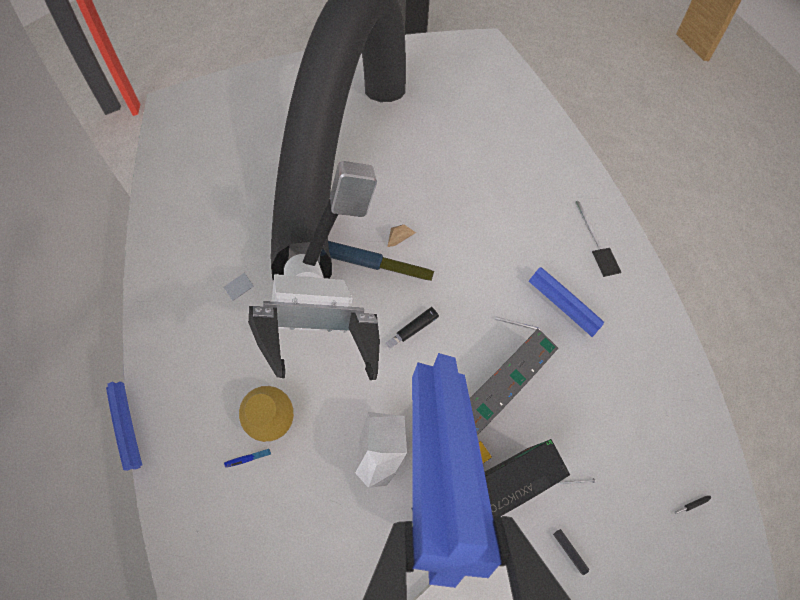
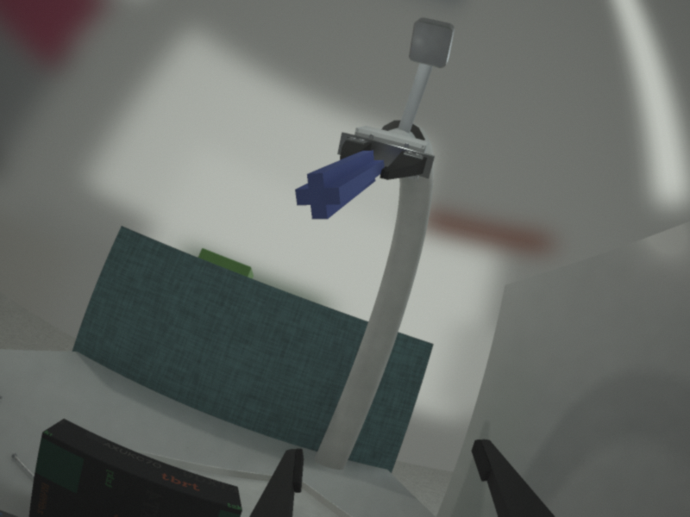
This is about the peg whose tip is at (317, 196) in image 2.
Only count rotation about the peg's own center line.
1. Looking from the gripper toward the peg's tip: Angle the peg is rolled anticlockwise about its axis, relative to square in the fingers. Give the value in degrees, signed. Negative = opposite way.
-17
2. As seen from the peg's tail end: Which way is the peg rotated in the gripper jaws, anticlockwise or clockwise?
clockwise
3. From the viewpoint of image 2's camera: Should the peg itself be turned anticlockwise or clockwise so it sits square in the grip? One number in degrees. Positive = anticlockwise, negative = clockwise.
-17
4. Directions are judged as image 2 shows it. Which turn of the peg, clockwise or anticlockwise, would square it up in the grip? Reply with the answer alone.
clockwise
